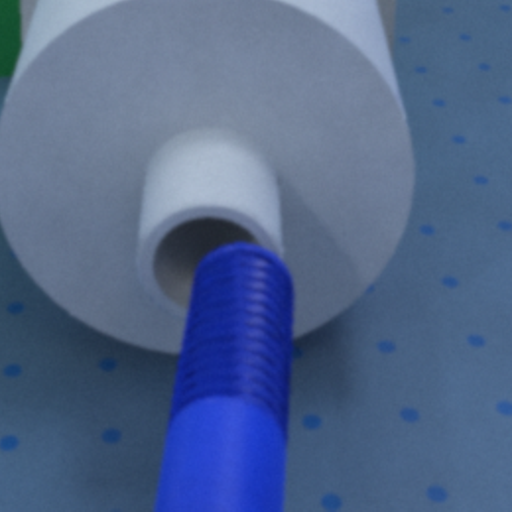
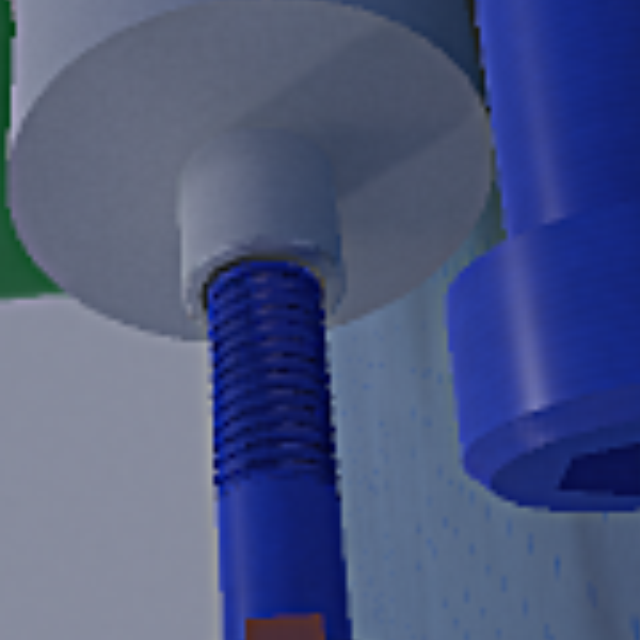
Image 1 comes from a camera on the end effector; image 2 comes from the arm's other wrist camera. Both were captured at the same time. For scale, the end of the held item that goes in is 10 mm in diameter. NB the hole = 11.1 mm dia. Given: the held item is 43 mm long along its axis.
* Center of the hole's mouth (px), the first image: (209, 265)
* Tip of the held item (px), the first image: (243, 285)
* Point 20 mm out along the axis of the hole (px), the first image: (206, 418)
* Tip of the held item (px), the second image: (264, 292)
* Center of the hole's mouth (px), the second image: (263, 294)
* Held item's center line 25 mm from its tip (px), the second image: (281, 556)
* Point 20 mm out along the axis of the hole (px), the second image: (276, 483)
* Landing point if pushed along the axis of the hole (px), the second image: (262, 269)
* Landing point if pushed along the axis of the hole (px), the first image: (243, 267)
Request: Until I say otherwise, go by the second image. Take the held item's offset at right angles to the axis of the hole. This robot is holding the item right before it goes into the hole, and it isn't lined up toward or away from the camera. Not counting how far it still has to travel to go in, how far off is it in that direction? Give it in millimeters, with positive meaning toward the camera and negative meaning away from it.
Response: +3.3 mm
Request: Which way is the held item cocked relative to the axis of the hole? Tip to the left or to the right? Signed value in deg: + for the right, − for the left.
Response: 0
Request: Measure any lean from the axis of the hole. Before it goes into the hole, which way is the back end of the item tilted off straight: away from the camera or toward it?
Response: The back end is tilted 5° away from the camera.
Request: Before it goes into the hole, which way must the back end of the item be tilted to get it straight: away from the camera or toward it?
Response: The back end must be tilted 5° toward the camera.
